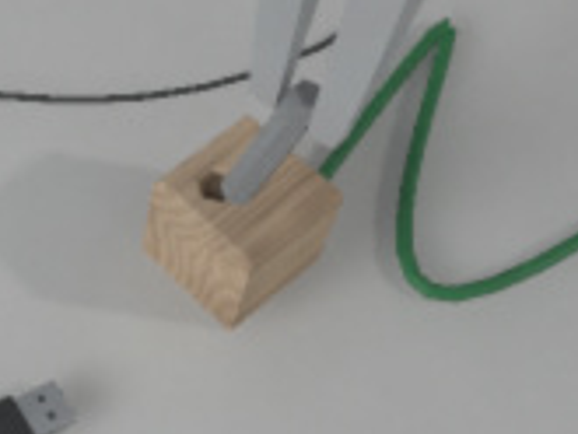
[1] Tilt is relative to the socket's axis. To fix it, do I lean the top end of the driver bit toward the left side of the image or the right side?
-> Left side

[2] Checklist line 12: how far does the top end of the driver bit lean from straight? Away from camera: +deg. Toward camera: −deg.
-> 5°

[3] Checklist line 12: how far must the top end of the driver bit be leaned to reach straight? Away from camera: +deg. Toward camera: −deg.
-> -5°

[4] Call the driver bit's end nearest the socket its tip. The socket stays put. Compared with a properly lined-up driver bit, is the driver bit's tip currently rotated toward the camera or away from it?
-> The tip is rotated 5° toward the camera.

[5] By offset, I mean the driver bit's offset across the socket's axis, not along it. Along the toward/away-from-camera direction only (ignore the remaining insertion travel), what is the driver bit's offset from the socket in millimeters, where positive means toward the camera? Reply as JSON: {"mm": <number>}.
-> {"mm": 9.2}

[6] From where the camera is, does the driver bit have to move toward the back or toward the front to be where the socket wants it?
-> back

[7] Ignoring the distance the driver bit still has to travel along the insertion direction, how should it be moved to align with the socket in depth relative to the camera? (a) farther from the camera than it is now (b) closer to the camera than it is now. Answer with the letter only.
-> a

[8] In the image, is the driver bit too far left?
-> No

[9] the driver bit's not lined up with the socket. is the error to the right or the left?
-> to the right
